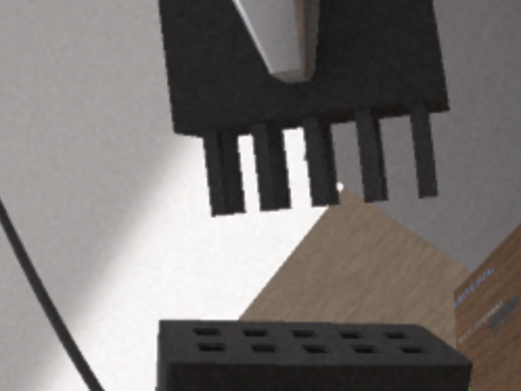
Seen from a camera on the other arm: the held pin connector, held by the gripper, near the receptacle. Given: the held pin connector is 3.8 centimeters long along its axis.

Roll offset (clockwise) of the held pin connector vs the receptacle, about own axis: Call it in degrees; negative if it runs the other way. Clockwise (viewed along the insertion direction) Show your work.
Across its leading end, its midline runs from (222, 216) to (436, 196)
Matched to the receptacle, that would run from (216, 216) to (427, 197)
So it's rolled about 27° clockwise
Answer: 27

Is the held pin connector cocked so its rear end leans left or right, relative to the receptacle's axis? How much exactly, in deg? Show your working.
Leading end at (326, 206)
10 mm back along its center line: (319, 141)
If it were straight, that would be at (329, 141)
The difference has a component of 10.6 px left
At about 6.48 px/mm, that's 10.6 / 6.48 = 1.6 mm
Its rear end leans asin(1.6 / 10) = 9° that way, so its leading end points right
Answer: 9° left

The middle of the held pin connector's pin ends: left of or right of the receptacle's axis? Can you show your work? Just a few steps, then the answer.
Leading end at (326, 206), receptacle at (310, 341)
Gap along the axis ≈ 21.0 mm
Pushed straight in, it lands at (315, 338)
Its miss has a component of 4.8 px right
Scale that way ≈ 6.27 px/mm
Offset = 4.8 / 6.27 = 0.8 mm
Answer: right

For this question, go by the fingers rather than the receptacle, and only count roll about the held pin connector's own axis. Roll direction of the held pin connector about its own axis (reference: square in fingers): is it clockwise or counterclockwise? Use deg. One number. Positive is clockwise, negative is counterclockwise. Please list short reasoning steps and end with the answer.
Across its leading end, its midline runs from (222, 216) to (436, 196)
Square in the fingers, that would run from (222, 216) to (437, 196)
So it's rolled about 0°
Answer: 0

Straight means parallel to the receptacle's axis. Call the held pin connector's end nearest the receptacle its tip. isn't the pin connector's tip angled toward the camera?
yes

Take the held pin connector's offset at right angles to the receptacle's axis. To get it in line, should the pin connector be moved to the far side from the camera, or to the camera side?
To the camera side, 2.1 mm.

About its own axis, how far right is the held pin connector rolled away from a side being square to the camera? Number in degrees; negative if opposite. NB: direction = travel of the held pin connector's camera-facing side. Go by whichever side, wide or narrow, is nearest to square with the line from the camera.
-12
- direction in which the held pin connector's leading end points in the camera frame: [0.11, 0.99, 0.09]
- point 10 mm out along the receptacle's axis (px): (316, 278)
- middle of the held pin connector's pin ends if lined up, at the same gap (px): (321, 206)
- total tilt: 10°
